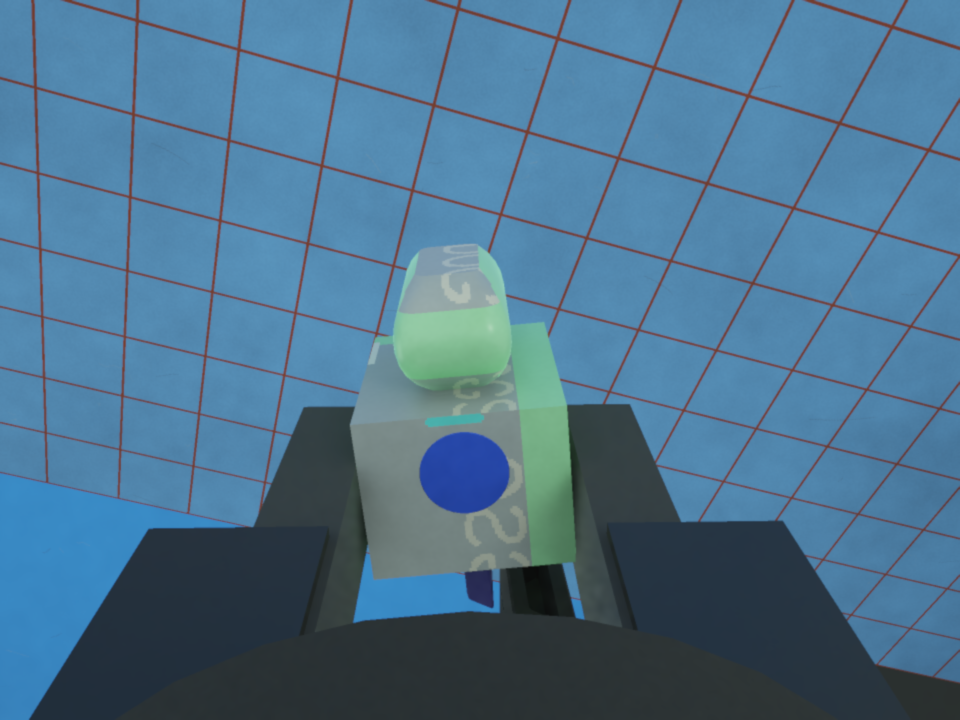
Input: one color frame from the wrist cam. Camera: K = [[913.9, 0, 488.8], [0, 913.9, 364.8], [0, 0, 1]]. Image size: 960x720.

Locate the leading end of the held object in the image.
[479, 563]
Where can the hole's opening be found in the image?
[535, 571]
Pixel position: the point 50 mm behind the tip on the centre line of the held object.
[448, 261]
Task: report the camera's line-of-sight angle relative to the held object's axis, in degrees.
58 degrees
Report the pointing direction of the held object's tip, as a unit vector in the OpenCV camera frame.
[0.09, 0.94, 0.34]
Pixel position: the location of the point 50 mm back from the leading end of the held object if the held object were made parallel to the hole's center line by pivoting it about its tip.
[478, 260]
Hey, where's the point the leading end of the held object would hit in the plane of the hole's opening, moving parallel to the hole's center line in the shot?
[479, 572]
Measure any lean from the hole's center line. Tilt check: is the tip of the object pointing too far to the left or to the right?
right
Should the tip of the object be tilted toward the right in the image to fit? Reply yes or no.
no
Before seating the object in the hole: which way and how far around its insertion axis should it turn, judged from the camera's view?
counterclockwise 2°
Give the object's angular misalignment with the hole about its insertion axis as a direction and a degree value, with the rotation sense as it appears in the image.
clockwise 2 deg
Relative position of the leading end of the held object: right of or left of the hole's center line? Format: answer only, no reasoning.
left
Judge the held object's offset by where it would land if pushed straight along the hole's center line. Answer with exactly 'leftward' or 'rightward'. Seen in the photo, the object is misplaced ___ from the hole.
leftward
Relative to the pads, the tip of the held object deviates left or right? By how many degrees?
right, 5 degrees
